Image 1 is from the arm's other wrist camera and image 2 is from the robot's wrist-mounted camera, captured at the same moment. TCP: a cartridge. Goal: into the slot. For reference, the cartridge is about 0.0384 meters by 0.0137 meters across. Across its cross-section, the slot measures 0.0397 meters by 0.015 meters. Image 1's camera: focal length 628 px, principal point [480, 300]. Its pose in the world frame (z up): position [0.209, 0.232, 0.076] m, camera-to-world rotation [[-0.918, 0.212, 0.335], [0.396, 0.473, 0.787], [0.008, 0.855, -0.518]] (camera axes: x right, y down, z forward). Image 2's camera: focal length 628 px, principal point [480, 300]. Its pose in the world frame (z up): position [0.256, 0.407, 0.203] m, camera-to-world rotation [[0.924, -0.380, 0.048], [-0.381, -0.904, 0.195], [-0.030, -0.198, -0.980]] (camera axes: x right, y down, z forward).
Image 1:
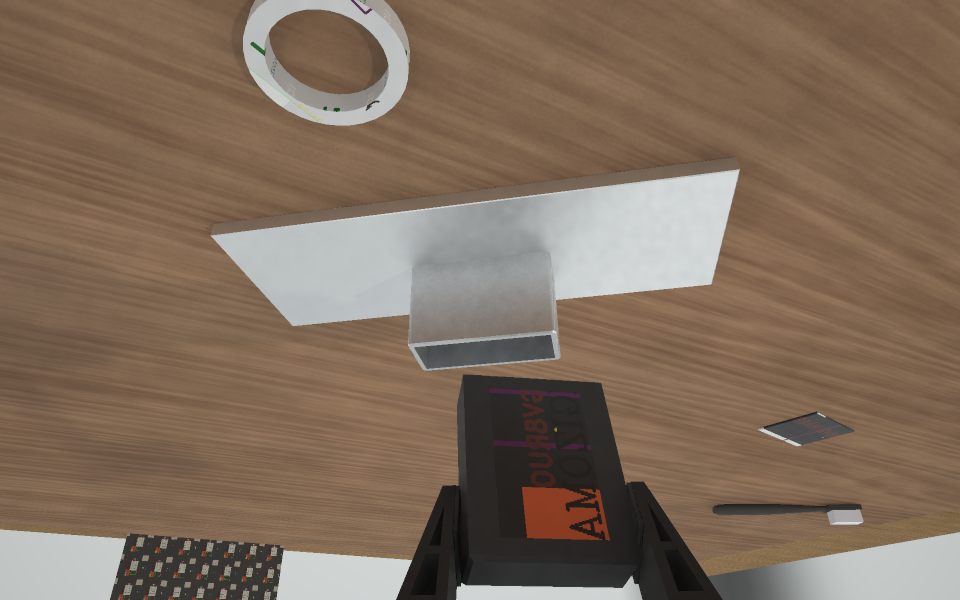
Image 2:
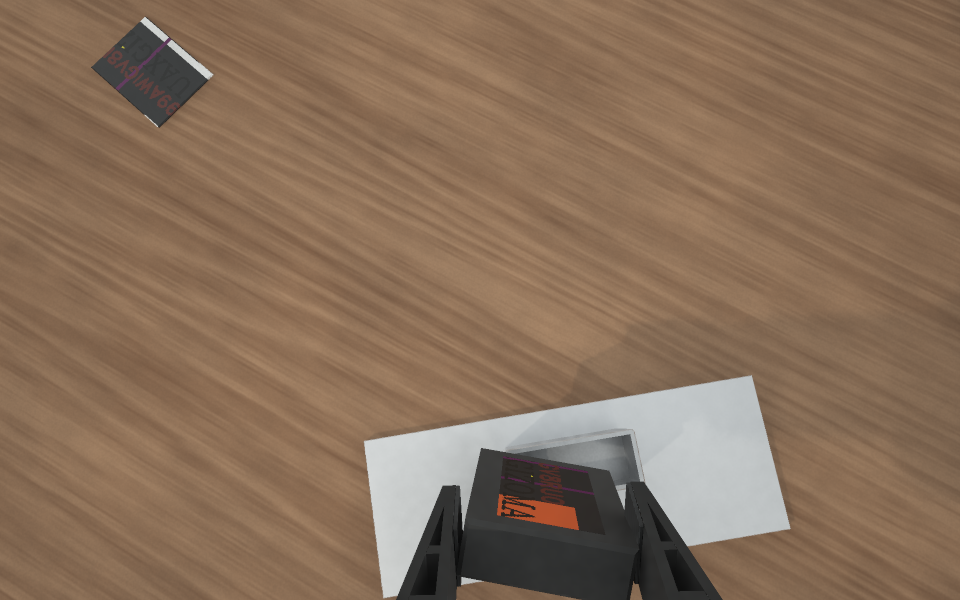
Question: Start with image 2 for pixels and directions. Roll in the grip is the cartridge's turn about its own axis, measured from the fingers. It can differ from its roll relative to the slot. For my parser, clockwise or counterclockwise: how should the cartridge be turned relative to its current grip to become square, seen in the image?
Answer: counterclockwise
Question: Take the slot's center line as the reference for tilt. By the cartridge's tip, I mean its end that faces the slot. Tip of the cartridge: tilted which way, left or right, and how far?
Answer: 2° to the right
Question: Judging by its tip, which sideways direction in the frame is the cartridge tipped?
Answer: Right
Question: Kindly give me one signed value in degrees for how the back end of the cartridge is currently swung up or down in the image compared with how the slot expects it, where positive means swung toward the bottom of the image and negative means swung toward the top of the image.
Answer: +16°
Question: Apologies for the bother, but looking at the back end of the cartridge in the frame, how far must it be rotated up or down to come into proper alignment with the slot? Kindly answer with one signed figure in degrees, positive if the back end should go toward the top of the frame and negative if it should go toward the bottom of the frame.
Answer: +16°
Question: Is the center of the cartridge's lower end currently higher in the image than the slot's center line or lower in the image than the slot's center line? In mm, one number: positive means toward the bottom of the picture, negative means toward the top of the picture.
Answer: 2.7
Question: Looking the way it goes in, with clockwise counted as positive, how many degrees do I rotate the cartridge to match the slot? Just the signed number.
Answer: -19
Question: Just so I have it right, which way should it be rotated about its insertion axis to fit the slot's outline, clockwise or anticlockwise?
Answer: Anticlockwise
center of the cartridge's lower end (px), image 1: [527, 391]
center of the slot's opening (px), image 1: [485, 352]
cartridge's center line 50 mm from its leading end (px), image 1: [550, 569]
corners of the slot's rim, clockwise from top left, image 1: [413, 347], [550, 334], [555, 357], [426, 368]
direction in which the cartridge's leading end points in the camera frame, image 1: [-0.05, -0.68, 0.73]
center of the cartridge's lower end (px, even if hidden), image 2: [540, 480]
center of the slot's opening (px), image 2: [574, 468]
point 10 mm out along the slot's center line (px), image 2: [578, 470]
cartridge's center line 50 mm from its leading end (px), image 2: [546, 562]
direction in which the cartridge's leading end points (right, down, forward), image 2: [0.07, -0.08, 0.99]
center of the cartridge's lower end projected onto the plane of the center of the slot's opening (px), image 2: [538, 476]
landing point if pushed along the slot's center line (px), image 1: [525, 348]
